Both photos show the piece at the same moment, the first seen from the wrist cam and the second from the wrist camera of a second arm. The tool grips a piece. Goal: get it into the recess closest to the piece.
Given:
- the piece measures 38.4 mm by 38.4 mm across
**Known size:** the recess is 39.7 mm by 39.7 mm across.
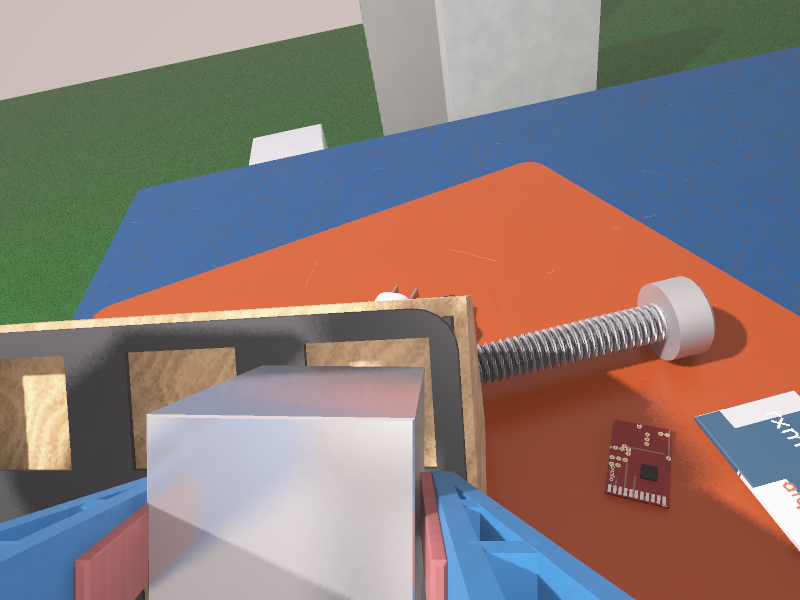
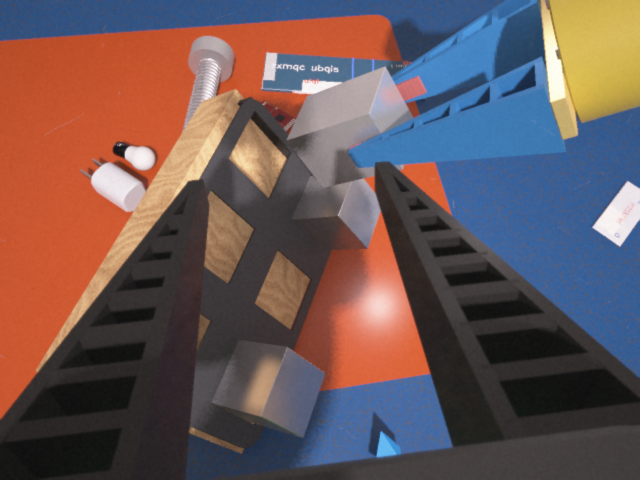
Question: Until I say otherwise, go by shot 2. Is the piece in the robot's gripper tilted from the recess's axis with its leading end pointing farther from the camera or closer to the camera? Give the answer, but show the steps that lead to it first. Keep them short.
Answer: If it were straight, the piece would be seen about 51° from end-on
It's seen about 56° from end-on
Its back end leans 56 - 51 = 5° farther from the camera, so its leading end points closer to the camera
Final answer: closer

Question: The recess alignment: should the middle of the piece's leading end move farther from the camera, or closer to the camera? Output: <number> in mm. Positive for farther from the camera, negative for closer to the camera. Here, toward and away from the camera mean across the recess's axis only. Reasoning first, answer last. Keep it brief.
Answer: Shot 2: leading end at (314, 142), recess at (262, 155)
Shot 1: leading end at (342, 447), recess at (369, 404)
Let g be the gap along the axis, d the offset away from shot 2's camera, and s the offset downward in shot 2
s ≈ -1.0 mm
In shot 2 it looks 31.7 mm out along the axis: 0.71 g + 0.71 d = 31.7
In shot 1 it looks 3.4 mm across the axis (down is positive): 0.98 d + 0.2 s = 3.4
Solving: g = 41.0 mm, d = 3.7 mm
Final answer: -3.7

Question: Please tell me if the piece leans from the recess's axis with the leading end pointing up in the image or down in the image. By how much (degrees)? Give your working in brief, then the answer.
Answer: Leading end at (314, 142)
50 mm back along its center line: (390, 119)
If it were straight, that would be at (387, 126)
The difference has a component of 6.8 px up in the image
At about 1.95 px/mm, that's 6.8 / 1.95 = 3.5 mm
Its back end leans asin(3.5 / 50) = 4° that way, so its leading end points down in the image
Final answer: down, 4°

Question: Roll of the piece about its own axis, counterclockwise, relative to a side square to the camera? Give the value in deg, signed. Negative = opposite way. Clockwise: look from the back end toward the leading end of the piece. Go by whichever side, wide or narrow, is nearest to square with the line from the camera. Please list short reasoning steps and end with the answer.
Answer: Across its leading end, its midline runs from (296, 117) to (331, 165)
Square to the camera, that would run from (305, 109) to (324, 173)
So it's rolled about 34° counterclockwise
Final answer: 34

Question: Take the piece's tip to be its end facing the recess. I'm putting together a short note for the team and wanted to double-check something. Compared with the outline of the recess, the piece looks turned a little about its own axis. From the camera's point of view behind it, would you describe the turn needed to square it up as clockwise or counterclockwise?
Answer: Counterclockwise
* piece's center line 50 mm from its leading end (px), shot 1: (283, 544)
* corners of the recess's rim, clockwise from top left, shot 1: (303, 343), (428, 337), (437, 468), (312, 469)
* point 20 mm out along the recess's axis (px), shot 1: (352, 419)
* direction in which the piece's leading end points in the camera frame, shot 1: [0.07, -0.02, 1.00]
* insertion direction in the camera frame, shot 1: [0.18, -0.02, 0.98]
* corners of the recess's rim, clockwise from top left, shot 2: (254, 110), (291, 152), (269, 198), (228, 158)
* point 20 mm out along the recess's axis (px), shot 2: (285, 150)
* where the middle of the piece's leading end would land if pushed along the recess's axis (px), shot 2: (265, 152)
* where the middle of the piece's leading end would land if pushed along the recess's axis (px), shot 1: (380, 409)
